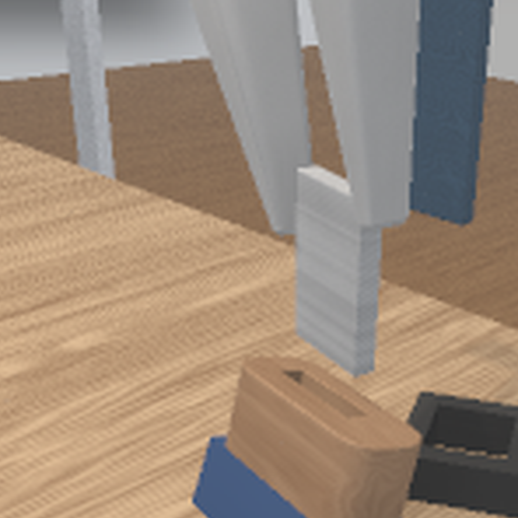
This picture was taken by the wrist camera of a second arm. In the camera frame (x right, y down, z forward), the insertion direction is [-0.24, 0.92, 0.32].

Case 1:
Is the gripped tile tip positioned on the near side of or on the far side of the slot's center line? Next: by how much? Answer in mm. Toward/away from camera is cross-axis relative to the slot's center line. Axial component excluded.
Can't tell exactly from this view: somewhere between 1.0 mm to the near side and 11.0 mm to the far side. A closer look or another angle would help.
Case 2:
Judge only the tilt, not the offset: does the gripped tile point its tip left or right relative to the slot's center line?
Right
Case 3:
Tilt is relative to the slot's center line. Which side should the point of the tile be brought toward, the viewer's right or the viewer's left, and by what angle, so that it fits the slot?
The viewer's left, 10°
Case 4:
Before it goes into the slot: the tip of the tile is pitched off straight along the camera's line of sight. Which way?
Away from the lens
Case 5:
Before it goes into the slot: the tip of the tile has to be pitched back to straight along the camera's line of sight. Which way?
Toward the lens
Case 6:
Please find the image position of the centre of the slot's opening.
x=324, y=392
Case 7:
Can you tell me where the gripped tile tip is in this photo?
x=333, y=352
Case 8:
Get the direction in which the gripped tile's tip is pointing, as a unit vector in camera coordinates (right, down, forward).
[-0.06, 0.87, 0.48]
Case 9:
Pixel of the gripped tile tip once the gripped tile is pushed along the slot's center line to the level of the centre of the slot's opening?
x=326, y=382
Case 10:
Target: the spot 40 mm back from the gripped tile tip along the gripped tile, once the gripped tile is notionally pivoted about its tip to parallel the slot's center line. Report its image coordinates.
x=365, y=216
